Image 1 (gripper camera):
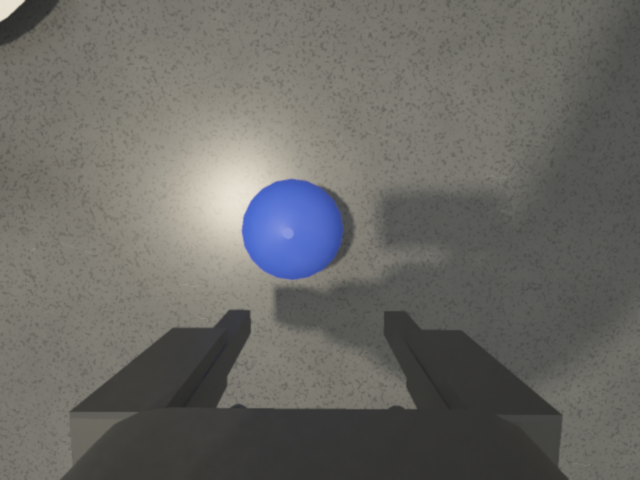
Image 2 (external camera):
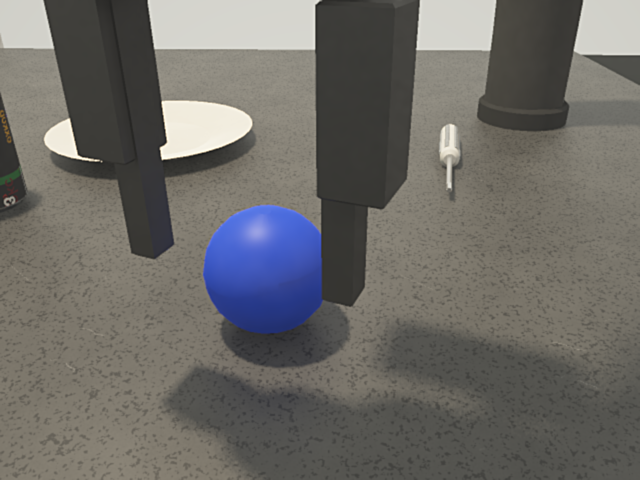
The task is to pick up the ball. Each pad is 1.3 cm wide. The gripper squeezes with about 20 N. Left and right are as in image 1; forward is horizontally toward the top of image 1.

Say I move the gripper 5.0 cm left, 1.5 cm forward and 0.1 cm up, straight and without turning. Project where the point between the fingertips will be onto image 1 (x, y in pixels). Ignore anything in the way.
(223, 294)

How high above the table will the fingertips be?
6.0 cm

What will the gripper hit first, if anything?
Nothing

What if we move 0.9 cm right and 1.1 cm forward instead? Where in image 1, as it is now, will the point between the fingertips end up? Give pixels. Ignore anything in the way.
(333, 301)

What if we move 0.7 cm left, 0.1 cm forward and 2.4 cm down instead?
(305, 306)
